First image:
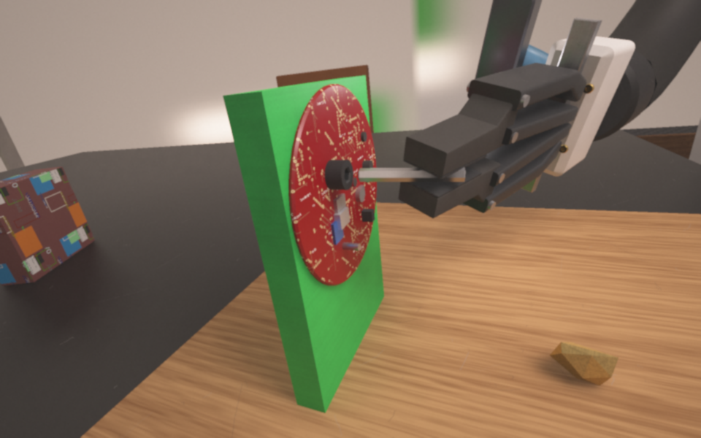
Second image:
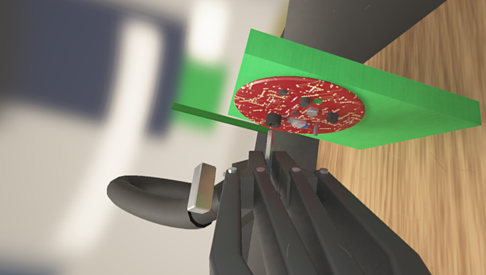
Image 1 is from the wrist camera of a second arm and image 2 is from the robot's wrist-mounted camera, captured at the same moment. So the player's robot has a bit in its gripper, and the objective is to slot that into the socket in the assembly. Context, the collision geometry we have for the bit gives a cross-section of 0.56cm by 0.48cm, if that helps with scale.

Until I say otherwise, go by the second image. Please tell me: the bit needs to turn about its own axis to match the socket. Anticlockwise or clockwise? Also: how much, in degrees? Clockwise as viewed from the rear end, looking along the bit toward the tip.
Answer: Unclear from this view: probably between 20° clockwise and 8° anticlockwise. A closer look or another angle would help.

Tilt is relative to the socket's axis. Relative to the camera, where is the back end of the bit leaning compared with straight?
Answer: Toward the camera

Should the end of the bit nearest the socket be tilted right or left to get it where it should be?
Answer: right

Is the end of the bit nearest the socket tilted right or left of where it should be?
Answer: left
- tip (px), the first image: (359, 174)
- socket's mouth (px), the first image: (347, 174)
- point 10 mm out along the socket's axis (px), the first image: (370, 175)
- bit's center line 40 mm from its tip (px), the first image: (460, 174)
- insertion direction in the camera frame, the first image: [-0.92, -0.06, 0.39]
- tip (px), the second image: (271, 131)
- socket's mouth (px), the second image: (272, 124)
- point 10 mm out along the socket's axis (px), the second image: (270, 136)
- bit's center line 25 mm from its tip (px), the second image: (268, 160)
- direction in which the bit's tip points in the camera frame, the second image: [0.15, -0.91, 0.38]
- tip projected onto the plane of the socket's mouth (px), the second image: (272, 124)
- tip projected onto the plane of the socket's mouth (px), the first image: (347, 174)

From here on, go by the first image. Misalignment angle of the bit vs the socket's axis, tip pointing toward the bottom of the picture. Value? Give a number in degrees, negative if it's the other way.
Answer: 0
